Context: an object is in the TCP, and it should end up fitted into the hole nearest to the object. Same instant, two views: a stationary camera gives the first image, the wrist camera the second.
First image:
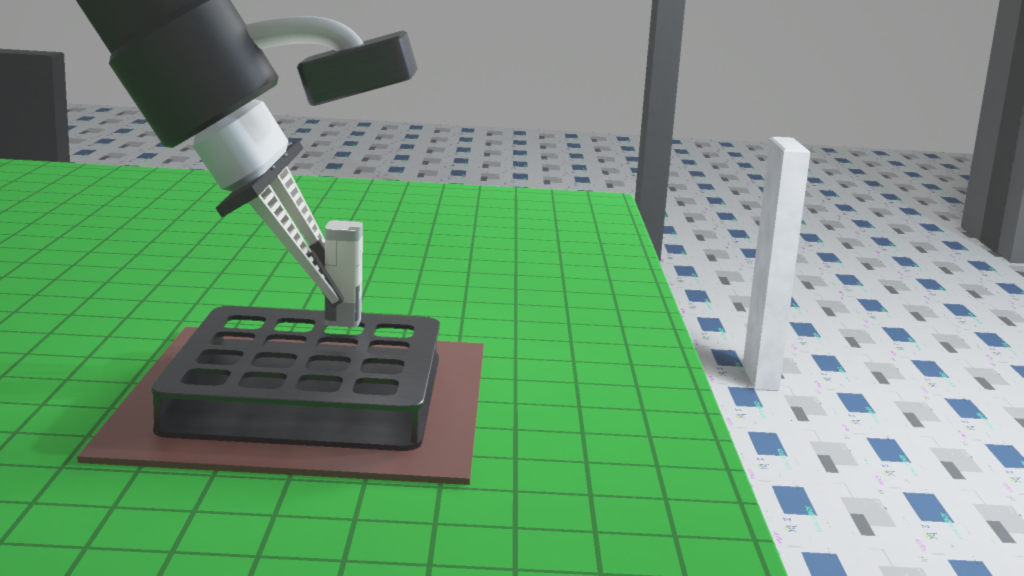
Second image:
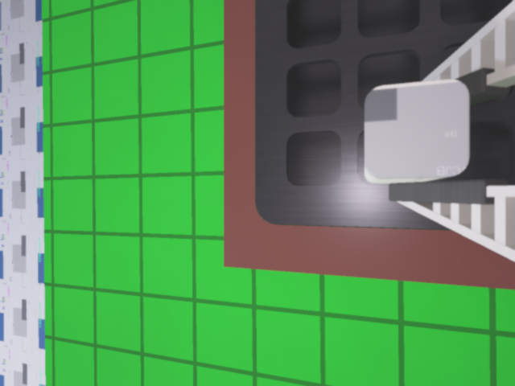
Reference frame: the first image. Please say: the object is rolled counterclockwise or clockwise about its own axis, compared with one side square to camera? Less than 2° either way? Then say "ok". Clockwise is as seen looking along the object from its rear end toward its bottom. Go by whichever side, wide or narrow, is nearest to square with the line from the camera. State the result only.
Clockwise
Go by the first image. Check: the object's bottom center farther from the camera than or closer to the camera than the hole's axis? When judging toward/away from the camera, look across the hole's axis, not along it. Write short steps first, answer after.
Bottom at [342, 321], hole at [344, 327]
Gap along the axis ≈ 3.2 mm
Pushed straight in, it lands at [342, 326]
Its miss has a component of 0.8 px farther from the camera
Scale that way ≈ 0.6 px/mm
Offset = 0.8 / 0.6 = 1.3 mm
Answer: Farther
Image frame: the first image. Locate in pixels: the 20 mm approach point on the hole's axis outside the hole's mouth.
[344, 293]
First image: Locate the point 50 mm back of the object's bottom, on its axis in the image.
[343, 234]
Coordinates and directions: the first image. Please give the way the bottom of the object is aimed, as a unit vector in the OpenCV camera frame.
[-0.05, 0.95, 0.30]
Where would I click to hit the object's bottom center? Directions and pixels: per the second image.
[391, 158]
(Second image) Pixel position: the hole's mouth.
[388, 156]
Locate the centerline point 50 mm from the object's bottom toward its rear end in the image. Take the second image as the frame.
[411, 134]
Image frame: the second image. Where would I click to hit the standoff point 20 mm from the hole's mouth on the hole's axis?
[392, 149]
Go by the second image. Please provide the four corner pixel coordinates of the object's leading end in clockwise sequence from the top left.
[364, 133], [420, 130], [420, 184], [364, 184]
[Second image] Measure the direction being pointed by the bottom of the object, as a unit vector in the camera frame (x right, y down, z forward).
[0.31, 0.00, 0.95]
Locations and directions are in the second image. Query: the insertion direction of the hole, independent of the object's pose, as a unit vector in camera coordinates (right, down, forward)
[0.32, 0.00, 0.95]
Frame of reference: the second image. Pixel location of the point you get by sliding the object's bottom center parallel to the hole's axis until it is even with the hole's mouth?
[391, 159]
